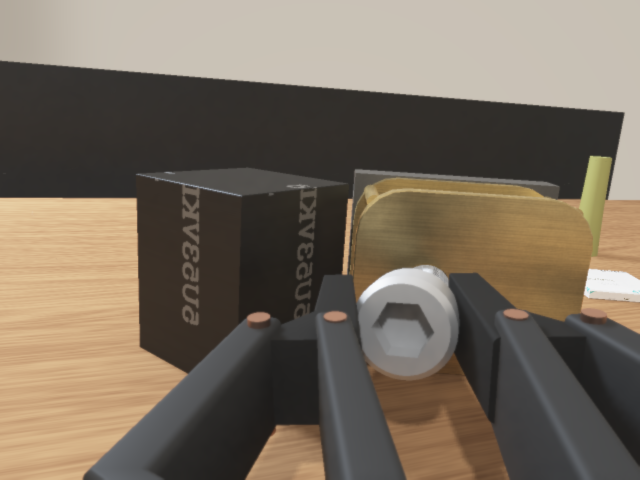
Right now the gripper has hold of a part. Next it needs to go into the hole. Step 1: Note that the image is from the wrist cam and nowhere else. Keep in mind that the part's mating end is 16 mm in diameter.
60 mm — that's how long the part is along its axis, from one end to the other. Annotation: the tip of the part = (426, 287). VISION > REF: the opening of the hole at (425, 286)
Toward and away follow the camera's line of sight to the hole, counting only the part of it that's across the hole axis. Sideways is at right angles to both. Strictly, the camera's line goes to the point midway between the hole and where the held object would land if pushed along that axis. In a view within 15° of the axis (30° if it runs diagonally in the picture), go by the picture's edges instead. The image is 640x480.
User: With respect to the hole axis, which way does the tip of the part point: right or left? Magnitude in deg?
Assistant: Right, 9°
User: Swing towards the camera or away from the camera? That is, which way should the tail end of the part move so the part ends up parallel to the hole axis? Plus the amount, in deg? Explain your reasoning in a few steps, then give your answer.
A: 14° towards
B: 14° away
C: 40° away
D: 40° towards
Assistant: Tip at (426, 287)
50 mm back along its center line: (407, 320)
If it were straight, that would be at (458, 352)
The difference has a component of 45.9 px towards the camera
At about 3.77 px/mm, that's 45.9 / 3.77 = 12.2 mm
Its tail end leans asin(12.2 / 50) = 14° that way, so its tip points away from the camera
Answer: B
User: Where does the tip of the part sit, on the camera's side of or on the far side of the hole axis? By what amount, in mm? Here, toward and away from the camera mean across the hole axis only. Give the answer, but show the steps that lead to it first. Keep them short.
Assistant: Tip at (426, 287), hole at (425, 286)
Gap along the axis ≈ 3.1 mm
Pushed straight in, it lands at (425, 284)
Its miss has a component of 2.4 px towards the camera
Scale that way ≈ 2.74 px/mm
Offset = 2.4 / 2.74 = 0.9 mm
Answer: Camera's side, 0.9 mm
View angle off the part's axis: 11°
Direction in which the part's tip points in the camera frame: [0.29, -0.07, 0.95]
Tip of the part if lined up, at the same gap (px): (426, 289)
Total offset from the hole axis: 1.0 mm
